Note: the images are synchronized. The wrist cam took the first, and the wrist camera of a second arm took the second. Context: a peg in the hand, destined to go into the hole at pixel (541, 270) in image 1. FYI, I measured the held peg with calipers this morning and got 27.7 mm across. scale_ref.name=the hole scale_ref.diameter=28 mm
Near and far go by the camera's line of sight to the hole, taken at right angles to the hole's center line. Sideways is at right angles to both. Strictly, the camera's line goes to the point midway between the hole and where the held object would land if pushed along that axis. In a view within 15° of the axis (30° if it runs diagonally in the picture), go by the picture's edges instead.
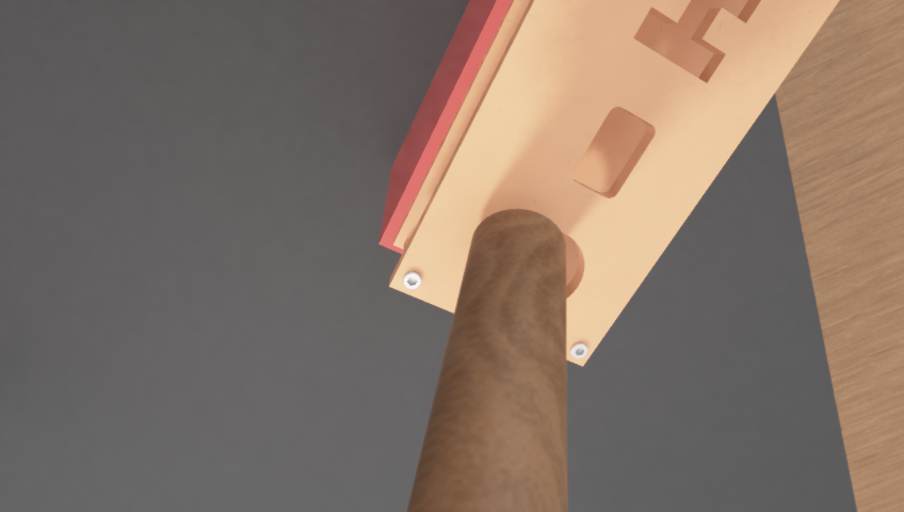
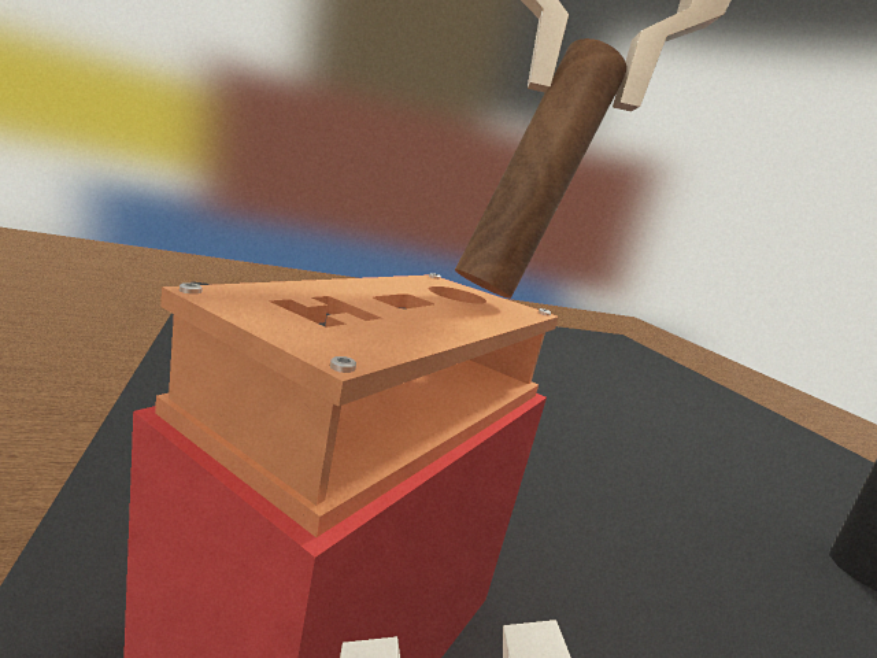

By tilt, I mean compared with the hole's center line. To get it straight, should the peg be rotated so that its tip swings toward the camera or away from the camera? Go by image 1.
Away from the camera
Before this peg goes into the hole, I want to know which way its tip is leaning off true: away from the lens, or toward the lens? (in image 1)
Toward the lens
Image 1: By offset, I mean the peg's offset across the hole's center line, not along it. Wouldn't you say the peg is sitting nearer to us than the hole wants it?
Yes
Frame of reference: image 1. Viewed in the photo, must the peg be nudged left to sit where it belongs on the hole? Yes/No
No
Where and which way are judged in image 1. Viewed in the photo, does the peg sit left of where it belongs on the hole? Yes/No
Yes
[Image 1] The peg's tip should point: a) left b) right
a
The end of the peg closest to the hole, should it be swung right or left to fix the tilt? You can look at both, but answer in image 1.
It should be swung left.
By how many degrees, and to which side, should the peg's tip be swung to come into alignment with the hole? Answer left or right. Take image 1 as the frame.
19 degrees, left
